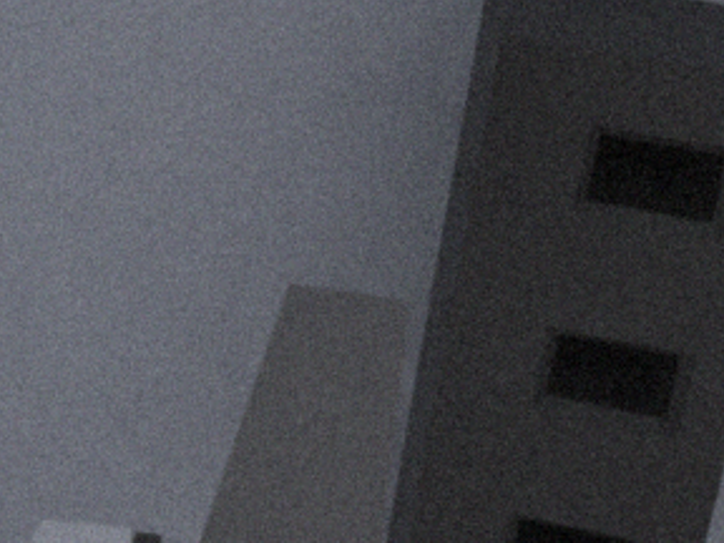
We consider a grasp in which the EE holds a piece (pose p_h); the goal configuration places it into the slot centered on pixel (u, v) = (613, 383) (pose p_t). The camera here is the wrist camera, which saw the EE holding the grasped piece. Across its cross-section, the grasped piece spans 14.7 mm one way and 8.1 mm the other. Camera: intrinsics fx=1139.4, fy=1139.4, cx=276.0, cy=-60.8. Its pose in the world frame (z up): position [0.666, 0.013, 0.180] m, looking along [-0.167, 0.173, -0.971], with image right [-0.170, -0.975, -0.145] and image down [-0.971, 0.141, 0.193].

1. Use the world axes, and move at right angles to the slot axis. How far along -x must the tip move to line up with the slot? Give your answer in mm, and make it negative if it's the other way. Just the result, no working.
18.8

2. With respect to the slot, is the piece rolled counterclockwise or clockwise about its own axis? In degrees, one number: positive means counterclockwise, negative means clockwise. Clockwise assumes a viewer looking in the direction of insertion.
4

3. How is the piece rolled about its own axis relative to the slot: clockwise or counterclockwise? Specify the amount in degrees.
4° counterclockwise

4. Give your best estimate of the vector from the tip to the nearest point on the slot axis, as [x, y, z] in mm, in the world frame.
[-18.8, -31.4, 0.0]

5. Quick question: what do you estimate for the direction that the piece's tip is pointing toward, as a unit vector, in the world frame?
[-0.01, -0.03, -1.00]

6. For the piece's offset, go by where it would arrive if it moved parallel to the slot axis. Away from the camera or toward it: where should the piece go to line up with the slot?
Away from it

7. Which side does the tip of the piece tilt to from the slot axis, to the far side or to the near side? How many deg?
0°

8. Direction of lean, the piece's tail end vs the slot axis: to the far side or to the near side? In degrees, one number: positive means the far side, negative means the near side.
0

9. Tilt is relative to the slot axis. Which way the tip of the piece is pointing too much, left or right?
It points too much to the right.

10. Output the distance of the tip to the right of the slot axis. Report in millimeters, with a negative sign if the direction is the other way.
-32.9

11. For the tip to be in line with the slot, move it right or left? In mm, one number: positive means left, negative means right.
-32.9
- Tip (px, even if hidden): [347, 319]
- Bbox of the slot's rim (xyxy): [546, 339, 682, 426]
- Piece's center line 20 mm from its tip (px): [324, 415]
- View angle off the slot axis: 33°
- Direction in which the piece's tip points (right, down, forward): [0.18, -0.19, 0.97]
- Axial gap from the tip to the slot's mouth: 12.0 mm
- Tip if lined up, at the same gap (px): [627, 440]
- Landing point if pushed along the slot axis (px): [354, 272]
